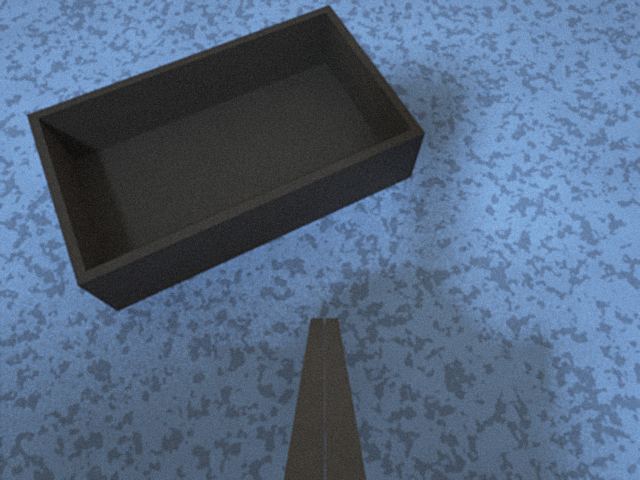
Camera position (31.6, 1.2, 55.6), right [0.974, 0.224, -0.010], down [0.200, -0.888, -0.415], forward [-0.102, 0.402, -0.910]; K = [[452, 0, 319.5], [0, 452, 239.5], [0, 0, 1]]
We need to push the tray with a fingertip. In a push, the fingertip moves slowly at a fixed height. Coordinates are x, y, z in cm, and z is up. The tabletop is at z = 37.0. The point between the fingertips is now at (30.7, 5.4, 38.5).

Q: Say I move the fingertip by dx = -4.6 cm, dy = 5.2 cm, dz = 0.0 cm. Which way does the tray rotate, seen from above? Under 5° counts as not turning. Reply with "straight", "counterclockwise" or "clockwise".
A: straight

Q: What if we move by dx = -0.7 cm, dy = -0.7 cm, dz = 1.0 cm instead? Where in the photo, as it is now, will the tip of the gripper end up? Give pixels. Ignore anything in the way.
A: (301, 331)
